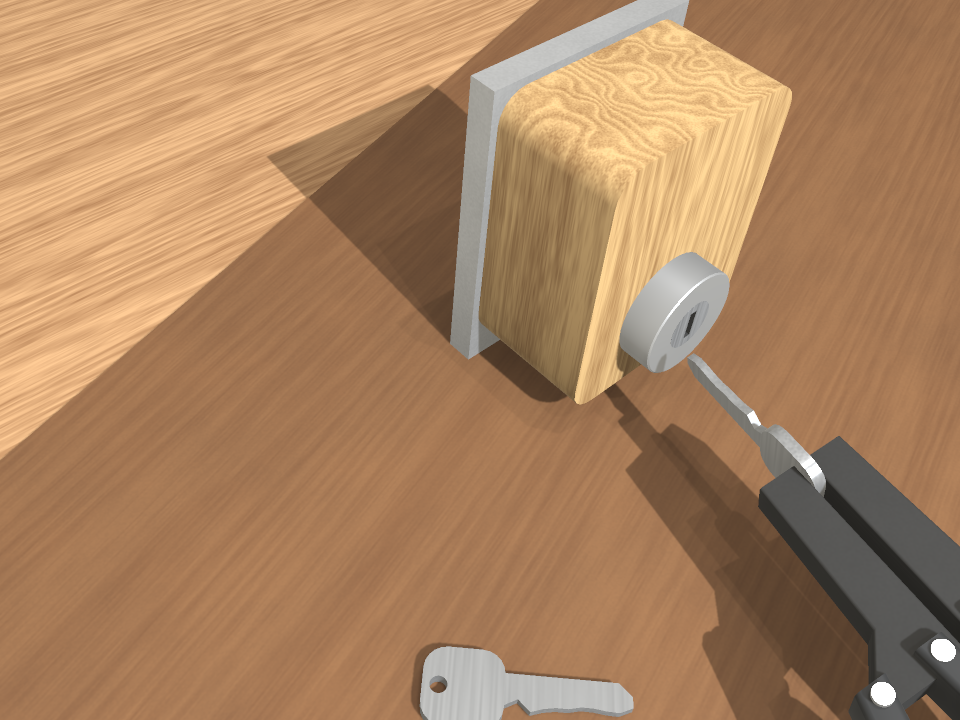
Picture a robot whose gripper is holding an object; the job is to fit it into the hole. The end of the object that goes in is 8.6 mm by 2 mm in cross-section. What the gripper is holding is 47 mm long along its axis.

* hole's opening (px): [689, 324]
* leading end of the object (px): [690, 358]
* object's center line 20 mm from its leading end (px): [742, 413]
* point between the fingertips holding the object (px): [798, 471]
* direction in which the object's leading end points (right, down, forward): [-0.51, -0.67, 0.54]
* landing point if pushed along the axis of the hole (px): [667, 340]
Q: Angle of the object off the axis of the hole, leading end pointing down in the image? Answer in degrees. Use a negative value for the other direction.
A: -9
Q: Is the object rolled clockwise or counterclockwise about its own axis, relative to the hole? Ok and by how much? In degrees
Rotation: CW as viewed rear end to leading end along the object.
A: 17 degrees counterclockwise
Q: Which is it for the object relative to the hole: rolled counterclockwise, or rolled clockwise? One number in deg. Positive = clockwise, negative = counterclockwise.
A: -17
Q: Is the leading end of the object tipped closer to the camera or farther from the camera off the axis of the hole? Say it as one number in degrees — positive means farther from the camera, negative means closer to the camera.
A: 8
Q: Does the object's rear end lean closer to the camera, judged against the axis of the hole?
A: yes
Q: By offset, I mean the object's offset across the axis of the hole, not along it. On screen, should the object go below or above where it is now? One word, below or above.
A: above
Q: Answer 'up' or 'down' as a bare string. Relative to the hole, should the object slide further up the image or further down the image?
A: up
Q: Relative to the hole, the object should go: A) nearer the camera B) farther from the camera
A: B
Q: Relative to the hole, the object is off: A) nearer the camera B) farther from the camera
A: A
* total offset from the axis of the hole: 8.8 mm
